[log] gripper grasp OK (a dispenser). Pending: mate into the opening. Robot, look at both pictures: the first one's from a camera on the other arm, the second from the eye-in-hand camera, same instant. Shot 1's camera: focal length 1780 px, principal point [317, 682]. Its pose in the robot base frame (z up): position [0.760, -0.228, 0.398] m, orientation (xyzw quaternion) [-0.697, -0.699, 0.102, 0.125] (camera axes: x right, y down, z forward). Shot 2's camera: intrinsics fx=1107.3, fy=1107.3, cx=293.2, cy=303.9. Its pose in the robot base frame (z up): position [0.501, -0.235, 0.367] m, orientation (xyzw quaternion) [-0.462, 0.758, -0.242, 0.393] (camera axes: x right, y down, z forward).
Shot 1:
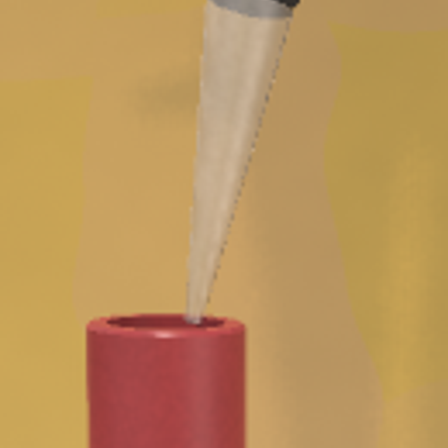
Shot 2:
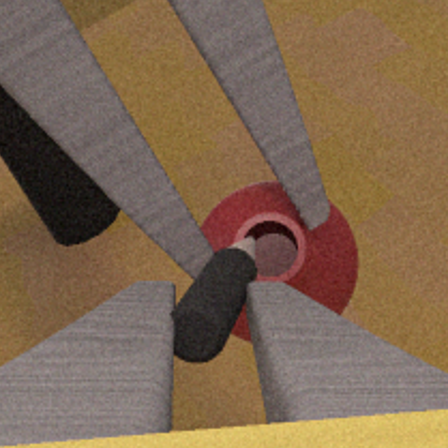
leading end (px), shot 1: [192, 323]
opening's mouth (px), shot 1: [166, 322]
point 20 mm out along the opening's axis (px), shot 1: [164, 87]
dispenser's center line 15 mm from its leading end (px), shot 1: [223, 152]
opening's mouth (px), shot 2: [269, 248]
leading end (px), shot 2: [250, 240]
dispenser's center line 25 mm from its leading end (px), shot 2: [234, 267]
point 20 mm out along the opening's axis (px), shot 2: [266, 240]
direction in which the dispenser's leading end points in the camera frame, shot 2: [0.07, -0.24, 0.97]
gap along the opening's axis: 0.3 mm
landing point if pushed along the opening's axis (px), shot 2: [250, 240]
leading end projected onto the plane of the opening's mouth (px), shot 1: [192, 326]
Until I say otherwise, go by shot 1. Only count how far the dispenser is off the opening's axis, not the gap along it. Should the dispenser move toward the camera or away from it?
away
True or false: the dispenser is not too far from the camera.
True
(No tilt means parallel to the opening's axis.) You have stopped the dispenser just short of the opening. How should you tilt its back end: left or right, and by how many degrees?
Left, 11°
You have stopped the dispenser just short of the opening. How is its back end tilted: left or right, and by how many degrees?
Right, 11°
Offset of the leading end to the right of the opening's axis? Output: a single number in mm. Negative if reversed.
2.3
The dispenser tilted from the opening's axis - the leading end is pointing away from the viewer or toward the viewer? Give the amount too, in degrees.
11° toward
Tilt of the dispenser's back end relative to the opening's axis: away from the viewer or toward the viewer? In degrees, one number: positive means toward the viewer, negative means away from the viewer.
-11
